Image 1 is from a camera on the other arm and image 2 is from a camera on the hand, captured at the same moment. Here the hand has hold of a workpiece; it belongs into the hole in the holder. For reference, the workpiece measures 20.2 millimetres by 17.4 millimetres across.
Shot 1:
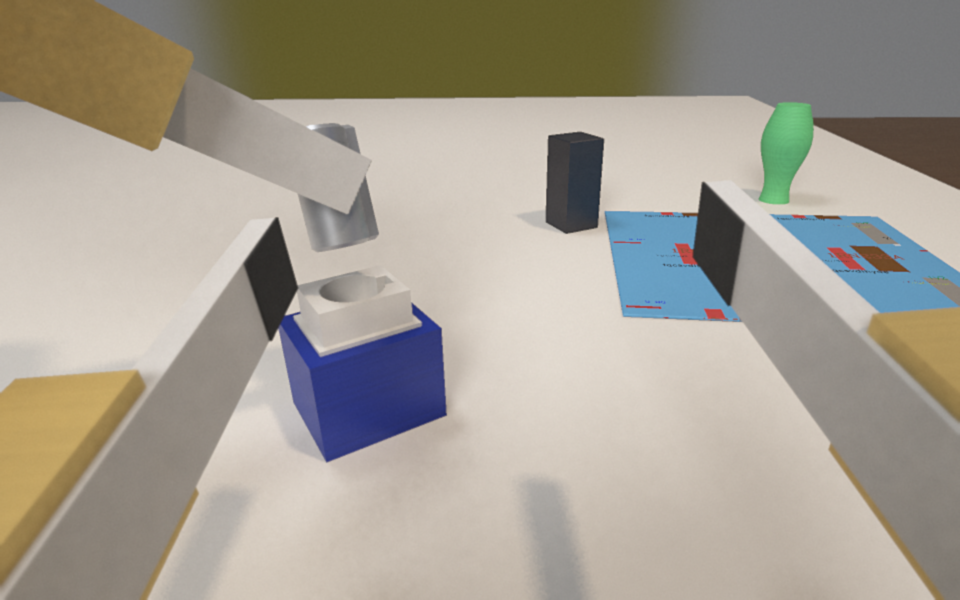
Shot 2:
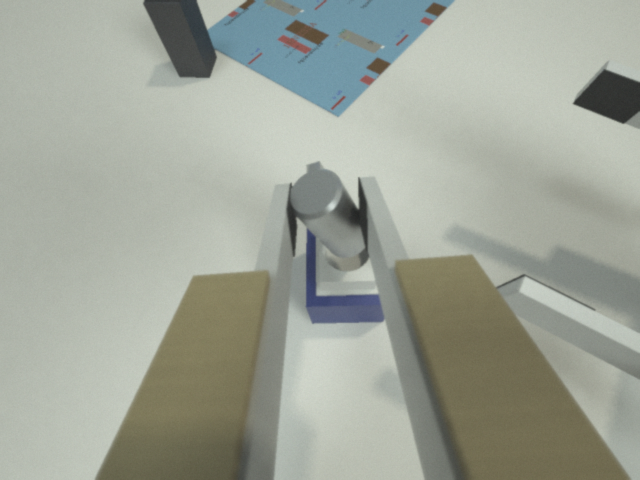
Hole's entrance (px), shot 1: [352, 287]
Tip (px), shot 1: [341, 246]
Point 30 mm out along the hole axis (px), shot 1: [339, 193]
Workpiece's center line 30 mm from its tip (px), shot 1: [317, 144]
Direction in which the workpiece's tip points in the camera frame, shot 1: [0.19, 0.96, 0.19]
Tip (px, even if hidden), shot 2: [348, 237]
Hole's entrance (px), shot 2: [346, 248]
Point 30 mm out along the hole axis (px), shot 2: [347, 212]
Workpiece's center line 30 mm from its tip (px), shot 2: [318, 198]
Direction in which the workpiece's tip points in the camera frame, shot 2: [0.37, 0.39, 0.84]
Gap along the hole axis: 14.0 mm
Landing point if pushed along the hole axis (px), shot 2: [347, 252]
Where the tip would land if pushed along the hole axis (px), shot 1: [347, 289]
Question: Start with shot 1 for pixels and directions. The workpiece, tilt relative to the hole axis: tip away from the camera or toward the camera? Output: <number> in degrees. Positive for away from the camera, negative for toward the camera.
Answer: -18
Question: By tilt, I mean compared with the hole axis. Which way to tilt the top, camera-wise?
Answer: Toward the camera.
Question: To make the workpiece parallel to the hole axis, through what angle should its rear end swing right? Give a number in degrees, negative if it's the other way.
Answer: 6
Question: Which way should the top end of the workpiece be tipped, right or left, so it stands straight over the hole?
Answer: It should be tipped right.
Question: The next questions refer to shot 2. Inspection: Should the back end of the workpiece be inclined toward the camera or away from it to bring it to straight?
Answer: The back end should be inclined 2° away from the camera.
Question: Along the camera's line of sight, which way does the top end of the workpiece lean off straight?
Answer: Toward the camera
